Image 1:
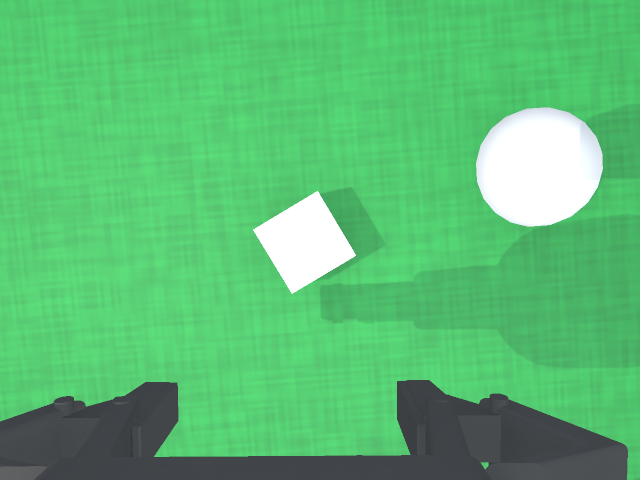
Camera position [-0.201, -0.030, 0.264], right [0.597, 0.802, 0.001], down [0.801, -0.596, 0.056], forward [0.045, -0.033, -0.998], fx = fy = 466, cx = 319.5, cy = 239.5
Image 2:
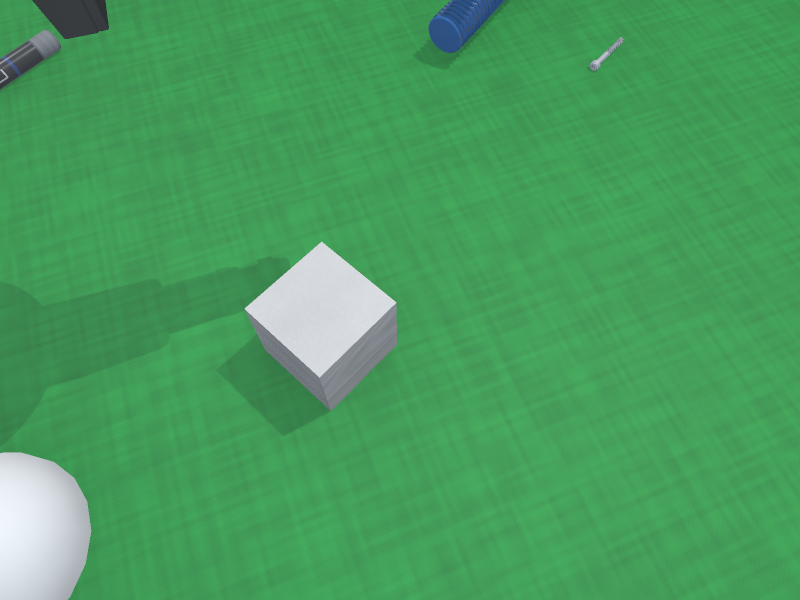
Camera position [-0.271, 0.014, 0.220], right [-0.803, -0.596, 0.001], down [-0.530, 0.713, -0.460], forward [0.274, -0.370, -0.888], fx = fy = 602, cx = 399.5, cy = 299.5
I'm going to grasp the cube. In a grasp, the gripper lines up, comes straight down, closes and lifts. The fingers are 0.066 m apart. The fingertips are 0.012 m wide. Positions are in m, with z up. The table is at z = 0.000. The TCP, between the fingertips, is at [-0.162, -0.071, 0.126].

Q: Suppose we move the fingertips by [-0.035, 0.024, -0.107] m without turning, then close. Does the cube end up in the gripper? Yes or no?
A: Yes
